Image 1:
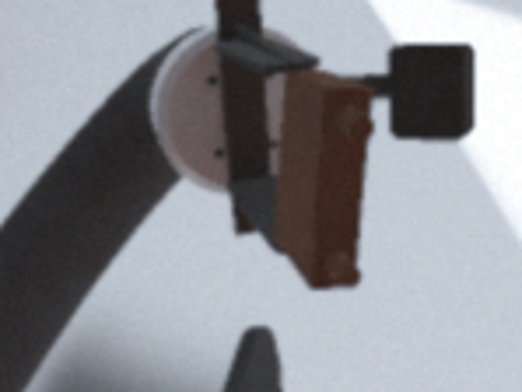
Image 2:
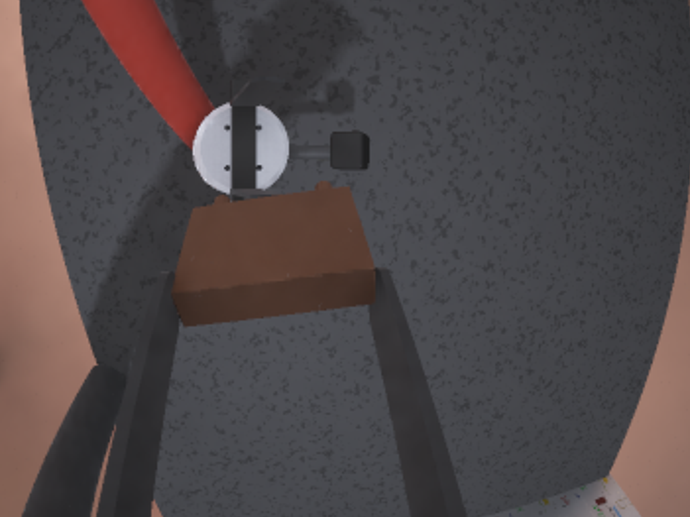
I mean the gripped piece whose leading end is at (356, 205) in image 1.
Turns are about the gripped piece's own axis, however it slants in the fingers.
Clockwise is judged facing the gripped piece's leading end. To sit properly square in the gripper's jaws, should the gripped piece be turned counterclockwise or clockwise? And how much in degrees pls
counterclockwise, 8 degrees
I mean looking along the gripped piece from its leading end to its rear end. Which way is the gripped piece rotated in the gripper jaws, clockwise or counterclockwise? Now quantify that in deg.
clockwise, 8 degrees
